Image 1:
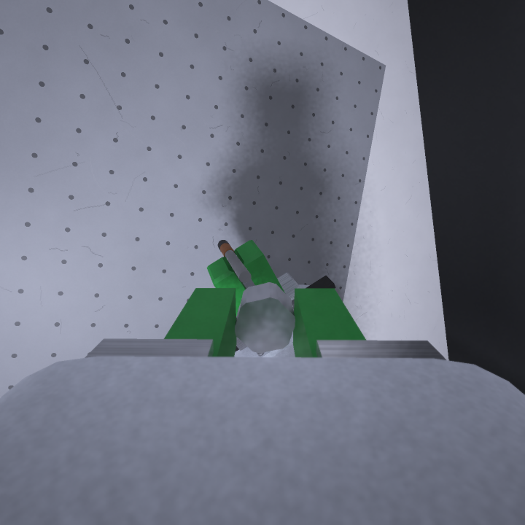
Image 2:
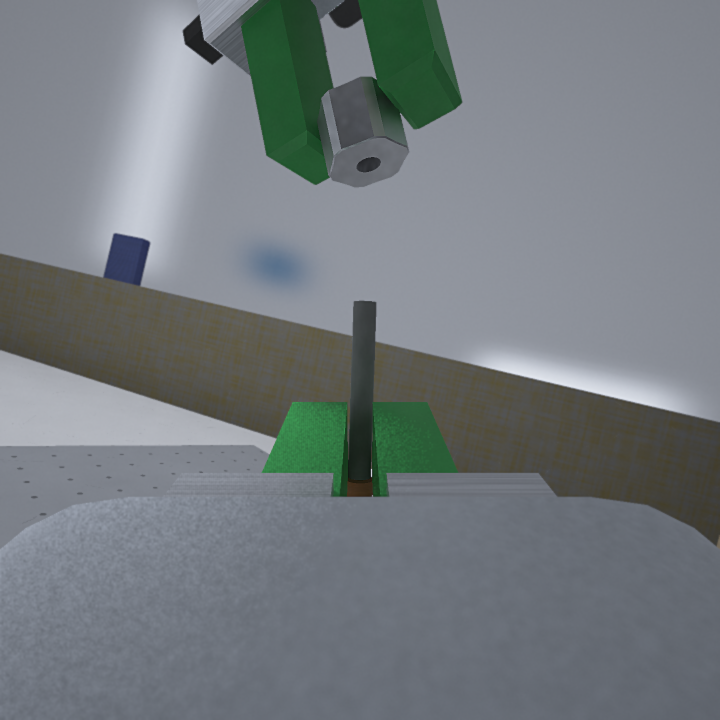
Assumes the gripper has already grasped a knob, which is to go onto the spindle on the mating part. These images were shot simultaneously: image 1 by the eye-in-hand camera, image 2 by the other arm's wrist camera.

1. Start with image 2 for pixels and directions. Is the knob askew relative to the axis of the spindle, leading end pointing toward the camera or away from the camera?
Toward

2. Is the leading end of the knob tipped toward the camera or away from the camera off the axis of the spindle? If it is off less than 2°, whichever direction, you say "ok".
Toward

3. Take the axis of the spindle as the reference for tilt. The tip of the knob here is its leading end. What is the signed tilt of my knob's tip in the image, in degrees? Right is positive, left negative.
14°

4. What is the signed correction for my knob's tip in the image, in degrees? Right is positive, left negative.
-14°
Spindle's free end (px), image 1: (245, 277)
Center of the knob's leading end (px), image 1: (265, 307)
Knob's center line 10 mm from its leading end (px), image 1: (265, 319)
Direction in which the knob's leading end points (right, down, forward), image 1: [0.01, -0.27, 0.96]
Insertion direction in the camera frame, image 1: [-0.27, -0.26, 0.93]
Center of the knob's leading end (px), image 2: (368, 164)
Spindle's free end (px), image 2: (365, 302)
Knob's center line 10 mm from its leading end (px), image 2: (360, 128)
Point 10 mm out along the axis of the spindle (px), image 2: (366, 262)
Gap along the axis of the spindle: 0.0342 m
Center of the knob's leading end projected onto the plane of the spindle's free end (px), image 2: (364, 301)
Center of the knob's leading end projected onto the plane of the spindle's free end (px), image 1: (245, 279)
